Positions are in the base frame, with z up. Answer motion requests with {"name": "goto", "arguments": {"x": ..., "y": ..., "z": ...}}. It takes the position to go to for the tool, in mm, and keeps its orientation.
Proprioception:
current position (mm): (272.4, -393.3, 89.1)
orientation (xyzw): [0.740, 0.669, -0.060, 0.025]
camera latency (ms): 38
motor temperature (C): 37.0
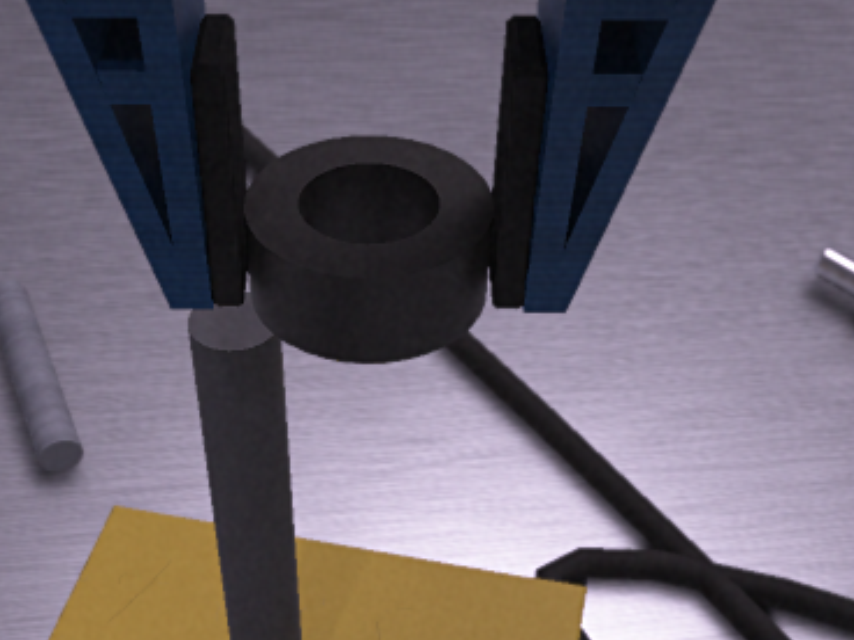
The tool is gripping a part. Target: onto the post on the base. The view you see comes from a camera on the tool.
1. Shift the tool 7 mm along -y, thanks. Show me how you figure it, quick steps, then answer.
Now at (272.4, -393.3, 89.1)
Move by (0.0, -7.0, 0.0)
x: 272.4 + 0.0 = 272.4
y: -393.3 - 7.0 = -400.3
z: 89.1 + 0.0 = 89.1
Answer: {"name": "goto", "arguments": {"x": 272.4, "y": -400.3, "z": 89.1}}
